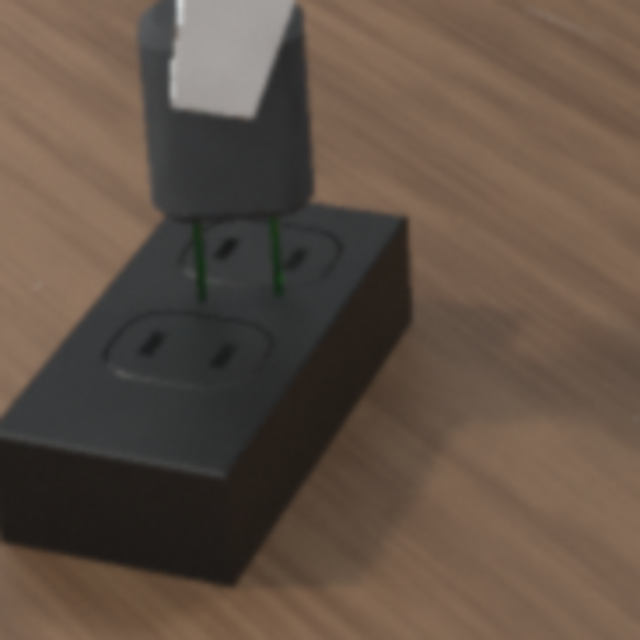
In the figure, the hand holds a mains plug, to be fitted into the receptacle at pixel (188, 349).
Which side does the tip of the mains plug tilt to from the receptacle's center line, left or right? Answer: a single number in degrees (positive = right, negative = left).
0
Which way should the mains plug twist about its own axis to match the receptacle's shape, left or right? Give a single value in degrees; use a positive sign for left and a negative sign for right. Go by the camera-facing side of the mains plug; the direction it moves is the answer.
+23
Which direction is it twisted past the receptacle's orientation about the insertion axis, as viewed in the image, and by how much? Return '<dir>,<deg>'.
counterclockwise,23
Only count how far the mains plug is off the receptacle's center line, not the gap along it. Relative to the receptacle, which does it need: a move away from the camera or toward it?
toward
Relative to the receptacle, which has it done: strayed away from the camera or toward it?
away
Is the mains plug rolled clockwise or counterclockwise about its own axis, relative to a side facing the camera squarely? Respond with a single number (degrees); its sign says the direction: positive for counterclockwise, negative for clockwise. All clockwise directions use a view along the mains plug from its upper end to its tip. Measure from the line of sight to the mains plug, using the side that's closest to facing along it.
-2
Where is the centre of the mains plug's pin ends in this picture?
(240, 292)
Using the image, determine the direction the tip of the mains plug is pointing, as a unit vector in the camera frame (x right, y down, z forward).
[0.08, 0.91, 0.40]
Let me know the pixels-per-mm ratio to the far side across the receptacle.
3.2
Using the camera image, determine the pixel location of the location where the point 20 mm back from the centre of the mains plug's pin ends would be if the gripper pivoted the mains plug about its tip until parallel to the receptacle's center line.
(233, 187)
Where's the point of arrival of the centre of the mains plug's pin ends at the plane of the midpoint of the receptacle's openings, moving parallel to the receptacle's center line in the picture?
(241, 299)
